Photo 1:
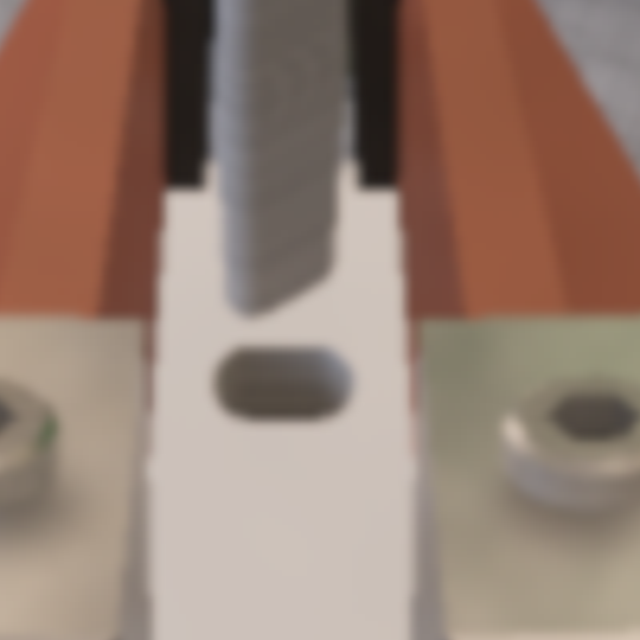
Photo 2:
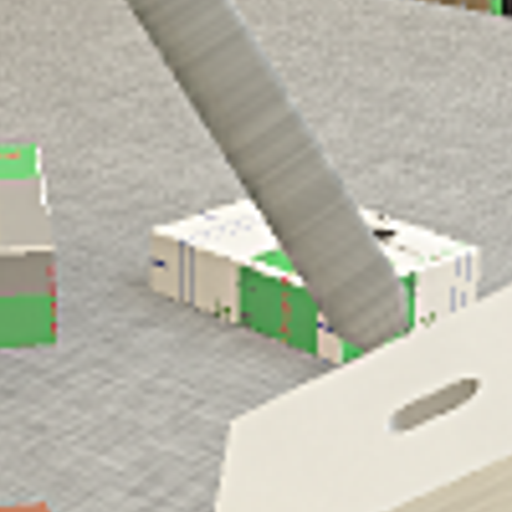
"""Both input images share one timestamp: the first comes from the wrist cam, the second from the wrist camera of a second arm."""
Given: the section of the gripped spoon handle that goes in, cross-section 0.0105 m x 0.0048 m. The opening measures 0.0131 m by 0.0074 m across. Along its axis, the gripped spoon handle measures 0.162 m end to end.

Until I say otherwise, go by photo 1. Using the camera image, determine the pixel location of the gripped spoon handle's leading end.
(279, 291)
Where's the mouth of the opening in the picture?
(283, 383)
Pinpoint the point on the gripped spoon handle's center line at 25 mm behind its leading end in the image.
(280, 195)
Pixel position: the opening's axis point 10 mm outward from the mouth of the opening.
(283, 349)
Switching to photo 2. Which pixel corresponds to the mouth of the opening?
(431, 405)
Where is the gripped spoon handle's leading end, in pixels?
(385, 337)
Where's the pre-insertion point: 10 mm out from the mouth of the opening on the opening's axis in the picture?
(393, 340)
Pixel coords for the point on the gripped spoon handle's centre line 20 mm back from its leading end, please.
(301, 196)
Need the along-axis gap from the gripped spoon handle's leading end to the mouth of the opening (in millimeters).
12.5
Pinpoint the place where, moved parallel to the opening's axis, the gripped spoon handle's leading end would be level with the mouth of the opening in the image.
(434, 421)
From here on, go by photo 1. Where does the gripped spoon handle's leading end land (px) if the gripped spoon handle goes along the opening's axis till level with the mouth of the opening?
(279, 335)
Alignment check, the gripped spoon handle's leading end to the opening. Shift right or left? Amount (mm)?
0.3 mm right
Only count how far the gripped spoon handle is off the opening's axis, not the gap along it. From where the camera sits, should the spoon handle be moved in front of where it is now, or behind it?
in front
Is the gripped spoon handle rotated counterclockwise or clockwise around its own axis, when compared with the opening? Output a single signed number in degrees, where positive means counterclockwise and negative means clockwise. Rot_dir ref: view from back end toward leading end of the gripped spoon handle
31
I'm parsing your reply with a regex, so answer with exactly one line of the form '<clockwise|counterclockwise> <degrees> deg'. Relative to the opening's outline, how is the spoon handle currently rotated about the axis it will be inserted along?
counterclockwise 31 deg
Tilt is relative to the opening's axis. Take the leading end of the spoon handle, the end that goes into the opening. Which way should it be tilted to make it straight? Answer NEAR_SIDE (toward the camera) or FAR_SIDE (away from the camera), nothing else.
NEAR_SIDE
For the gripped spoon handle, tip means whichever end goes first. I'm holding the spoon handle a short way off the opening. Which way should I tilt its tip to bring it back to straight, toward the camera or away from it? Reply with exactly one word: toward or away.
toward
